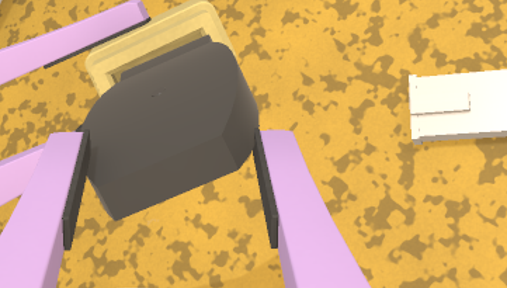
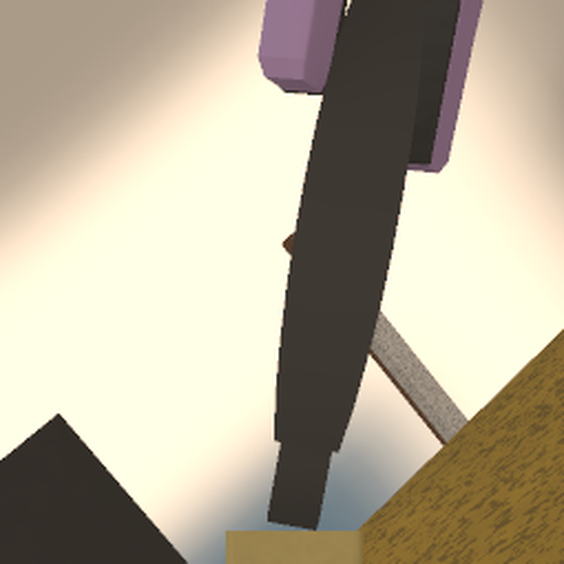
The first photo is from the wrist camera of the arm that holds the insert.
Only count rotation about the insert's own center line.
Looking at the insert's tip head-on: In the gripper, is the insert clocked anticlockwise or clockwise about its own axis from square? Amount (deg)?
Clockwise, 24.4°
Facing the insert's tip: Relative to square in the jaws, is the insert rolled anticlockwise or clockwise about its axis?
Clockwise
